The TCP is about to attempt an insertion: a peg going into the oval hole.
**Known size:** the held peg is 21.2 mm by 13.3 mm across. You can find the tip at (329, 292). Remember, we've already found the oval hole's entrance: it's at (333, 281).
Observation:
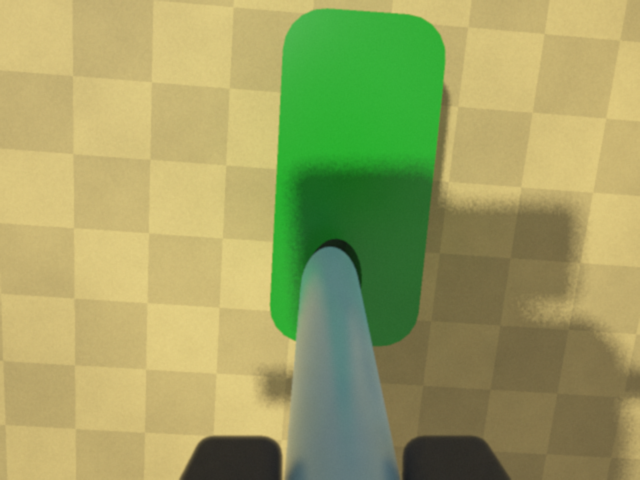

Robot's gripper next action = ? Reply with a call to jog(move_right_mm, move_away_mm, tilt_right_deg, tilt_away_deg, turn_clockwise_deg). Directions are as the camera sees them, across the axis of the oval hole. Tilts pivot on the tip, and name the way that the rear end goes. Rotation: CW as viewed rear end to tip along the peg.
jog(1.3, 1.1, 2, 1, 4)
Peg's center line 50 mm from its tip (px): (335, 386)
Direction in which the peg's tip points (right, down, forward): [0.00, -0.22, 0.97]
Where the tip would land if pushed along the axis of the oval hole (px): (327, 278)
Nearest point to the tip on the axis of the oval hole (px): (336, 295)
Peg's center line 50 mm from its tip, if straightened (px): (345, 391)
